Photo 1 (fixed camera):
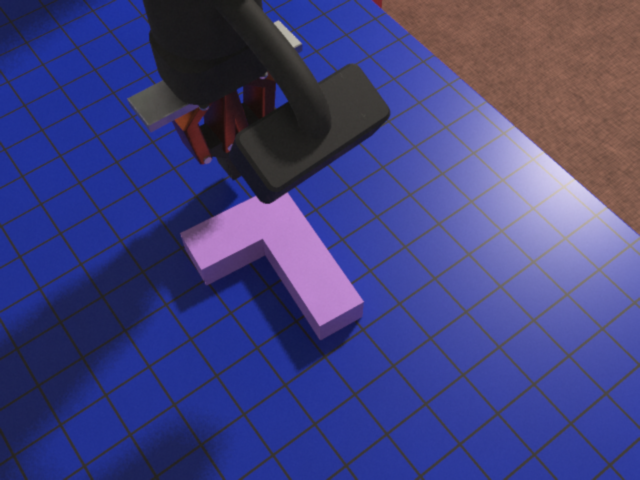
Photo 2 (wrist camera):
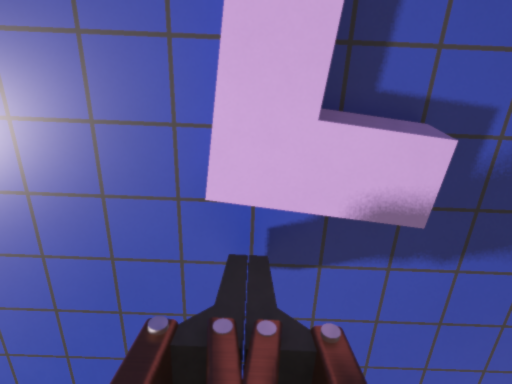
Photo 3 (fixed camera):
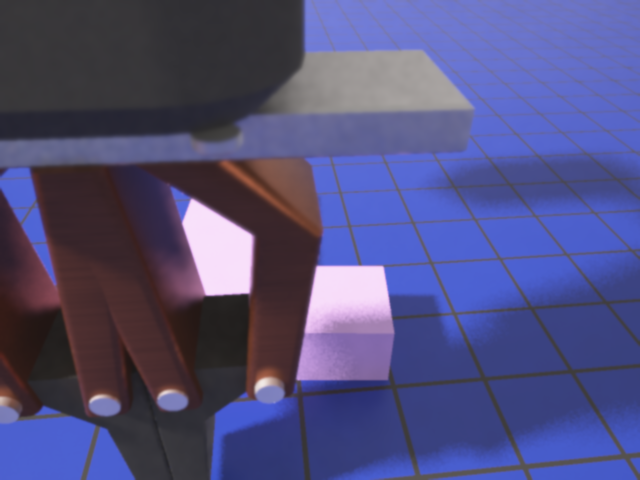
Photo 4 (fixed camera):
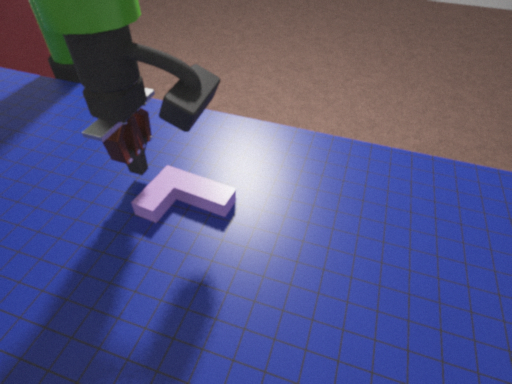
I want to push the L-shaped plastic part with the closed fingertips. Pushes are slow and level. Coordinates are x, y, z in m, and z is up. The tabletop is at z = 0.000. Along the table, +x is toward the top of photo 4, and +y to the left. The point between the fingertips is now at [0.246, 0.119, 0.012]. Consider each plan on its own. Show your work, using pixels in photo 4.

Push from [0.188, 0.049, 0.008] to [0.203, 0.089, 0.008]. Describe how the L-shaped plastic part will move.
Center of mass: [183, 193]
Path: [194, 211] to [159, 200]
Looking along the push, its line passes 0.018 m left of the center of mass.
Pushing on the left turns it clockwise.
Answer: It slides, and turns clockwise by about 10° (seen from above).

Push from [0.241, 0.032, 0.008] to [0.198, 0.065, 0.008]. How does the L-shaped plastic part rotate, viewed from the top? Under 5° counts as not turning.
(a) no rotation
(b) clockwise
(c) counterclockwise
Center of mass: [183, 193]
Path: [214, 176] to [180, 204]
Looking along the push, its line passes 0.009 m left of the center of mass.
Pushing on the left turns it clockwise.
Answer: b

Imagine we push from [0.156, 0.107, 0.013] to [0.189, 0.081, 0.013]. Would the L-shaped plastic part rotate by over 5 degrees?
Center of mass: [183, 193]
Path: [129, 232] to [162, 207]
Looking along the push, its line passes 0.001 m right of the center of mass.
That leaves almost no lever to turn it.
Answer: No

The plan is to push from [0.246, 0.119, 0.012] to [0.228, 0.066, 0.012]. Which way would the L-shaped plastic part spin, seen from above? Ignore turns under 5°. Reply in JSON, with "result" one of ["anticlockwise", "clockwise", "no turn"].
Center of mass: [183, 193]
Path: [139, 170] to [183, 181]
Looking along the push, its line passes 0.013 m left of the center of mass.
Pushing on the left turns it clockwise.
Answer: {"result": "clockwise"}
